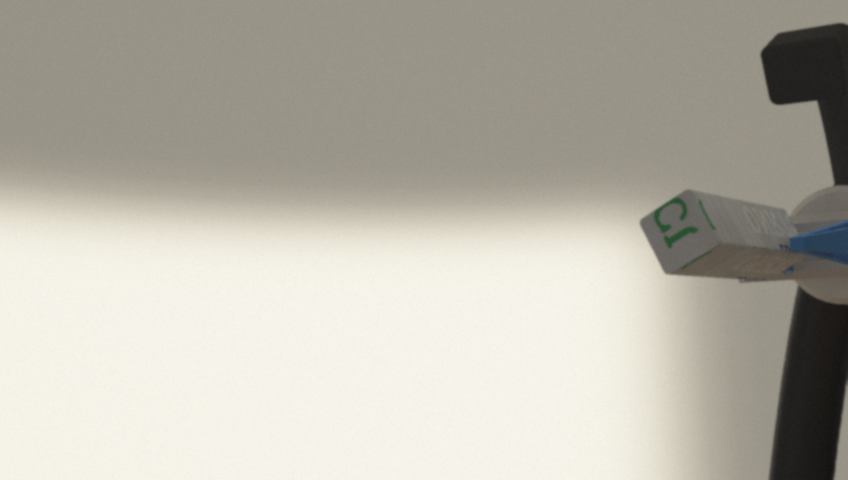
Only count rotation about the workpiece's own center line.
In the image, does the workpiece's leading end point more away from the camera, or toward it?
Toward
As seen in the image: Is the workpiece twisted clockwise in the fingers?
No
